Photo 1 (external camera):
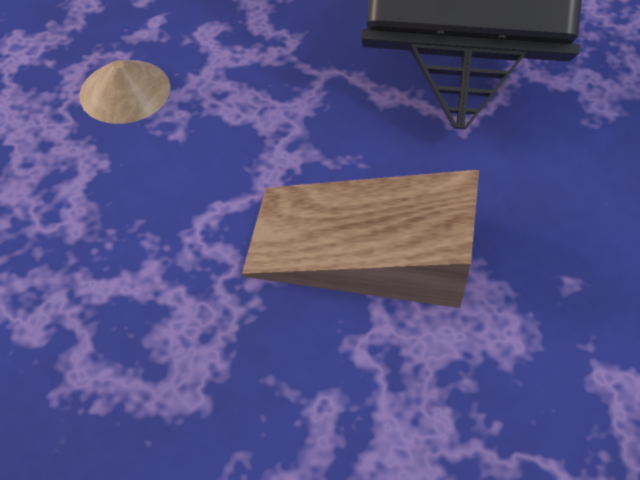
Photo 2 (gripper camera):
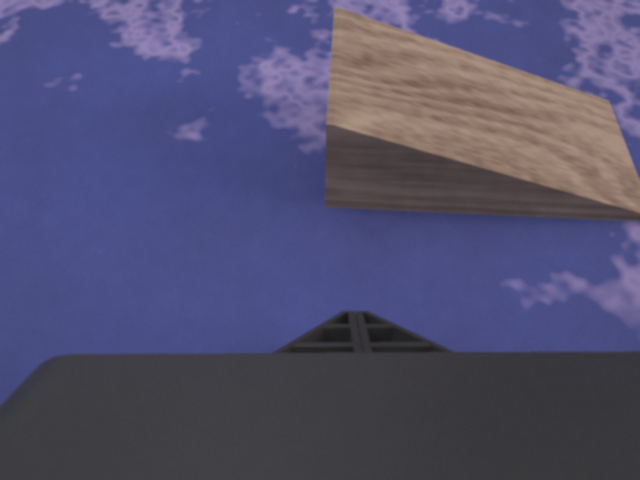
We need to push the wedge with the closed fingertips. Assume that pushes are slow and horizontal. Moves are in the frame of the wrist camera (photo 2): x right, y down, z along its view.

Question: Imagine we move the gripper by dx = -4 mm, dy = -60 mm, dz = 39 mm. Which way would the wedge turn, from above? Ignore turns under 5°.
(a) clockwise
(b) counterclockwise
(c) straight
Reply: a
